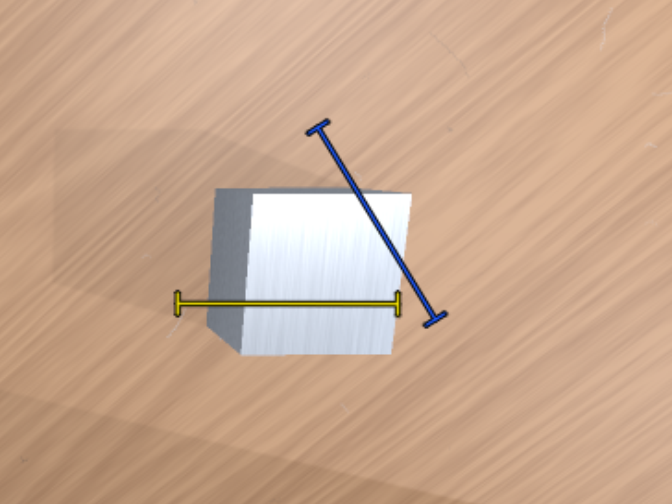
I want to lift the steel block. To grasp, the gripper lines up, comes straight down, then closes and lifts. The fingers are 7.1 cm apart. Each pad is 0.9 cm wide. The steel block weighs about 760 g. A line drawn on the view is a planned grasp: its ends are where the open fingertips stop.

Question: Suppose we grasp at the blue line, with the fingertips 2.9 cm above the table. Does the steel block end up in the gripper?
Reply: No.
